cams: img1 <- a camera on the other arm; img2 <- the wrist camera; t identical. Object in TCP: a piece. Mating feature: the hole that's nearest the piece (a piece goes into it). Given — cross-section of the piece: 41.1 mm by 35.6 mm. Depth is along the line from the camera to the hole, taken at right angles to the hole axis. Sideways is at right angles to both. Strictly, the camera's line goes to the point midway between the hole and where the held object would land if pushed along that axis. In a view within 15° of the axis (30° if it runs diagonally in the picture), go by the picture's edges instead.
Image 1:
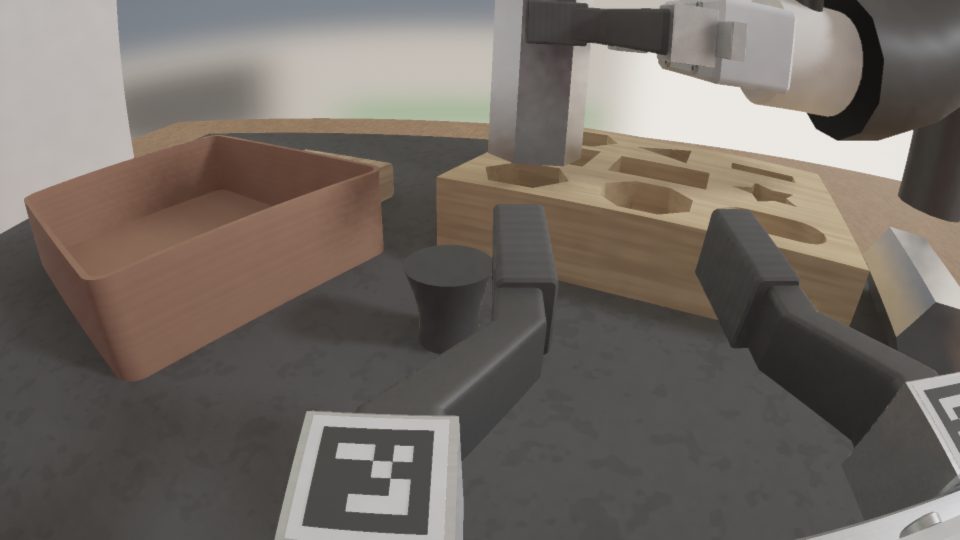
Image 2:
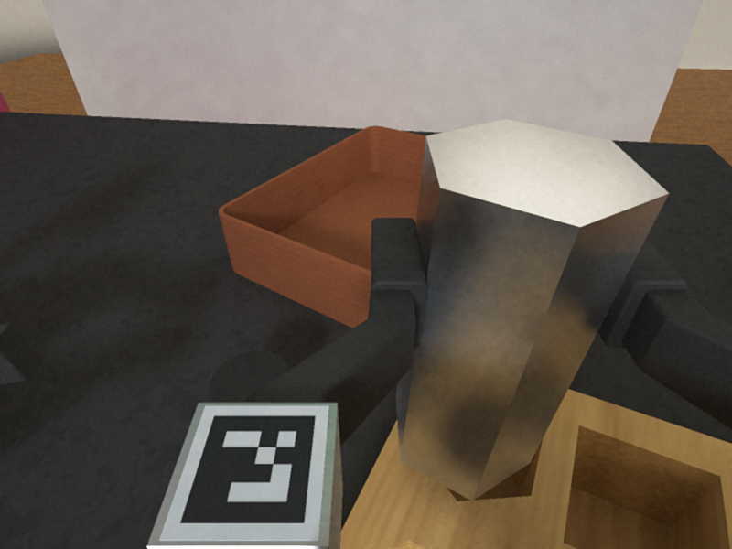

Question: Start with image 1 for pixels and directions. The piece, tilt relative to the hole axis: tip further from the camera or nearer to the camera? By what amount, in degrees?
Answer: 3 degrees nearer

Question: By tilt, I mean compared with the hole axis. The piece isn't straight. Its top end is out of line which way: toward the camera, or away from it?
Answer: away

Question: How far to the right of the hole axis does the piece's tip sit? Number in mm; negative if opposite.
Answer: 3.5

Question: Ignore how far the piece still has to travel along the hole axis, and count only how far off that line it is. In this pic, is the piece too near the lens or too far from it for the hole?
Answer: Too near

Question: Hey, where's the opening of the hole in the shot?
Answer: [525, 173]

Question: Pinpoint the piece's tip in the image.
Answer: [534, 155]

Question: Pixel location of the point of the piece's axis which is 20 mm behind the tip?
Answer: [537, 110]

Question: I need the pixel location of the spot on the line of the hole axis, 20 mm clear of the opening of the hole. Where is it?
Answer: [528, 131]

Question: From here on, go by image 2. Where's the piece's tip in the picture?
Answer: [458, 428]

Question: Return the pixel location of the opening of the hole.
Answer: [477, 439]

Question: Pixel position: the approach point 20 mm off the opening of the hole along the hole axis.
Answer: [487, 400]

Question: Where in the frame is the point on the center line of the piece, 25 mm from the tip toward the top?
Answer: [474, 373]

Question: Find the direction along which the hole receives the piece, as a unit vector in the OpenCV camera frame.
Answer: [0.02, 0.79, 0.61]

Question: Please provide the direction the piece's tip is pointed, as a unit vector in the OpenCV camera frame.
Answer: [-0.03, 0.78, 0.63]

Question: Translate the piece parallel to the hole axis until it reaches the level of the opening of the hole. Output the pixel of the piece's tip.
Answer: [454, 448]

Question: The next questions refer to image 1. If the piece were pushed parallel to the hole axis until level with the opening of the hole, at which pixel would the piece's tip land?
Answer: [533, 178]
